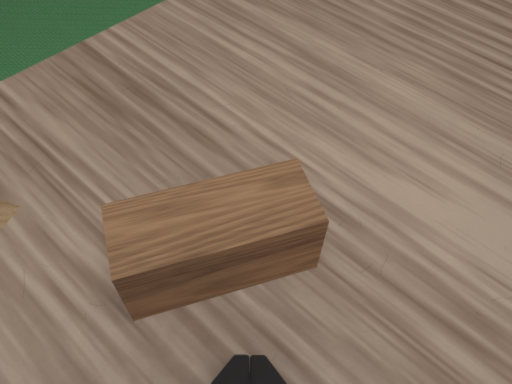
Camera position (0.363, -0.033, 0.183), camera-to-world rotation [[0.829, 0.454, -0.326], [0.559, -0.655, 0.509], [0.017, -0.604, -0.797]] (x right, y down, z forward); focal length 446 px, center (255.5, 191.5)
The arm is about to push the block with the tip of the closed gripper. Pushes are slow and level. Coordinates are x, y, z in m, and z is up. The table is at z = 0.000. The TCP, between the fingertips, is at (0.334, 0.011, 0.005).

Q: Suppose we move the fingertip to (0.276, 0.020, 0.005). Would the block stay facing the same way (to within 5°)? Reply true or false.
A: false
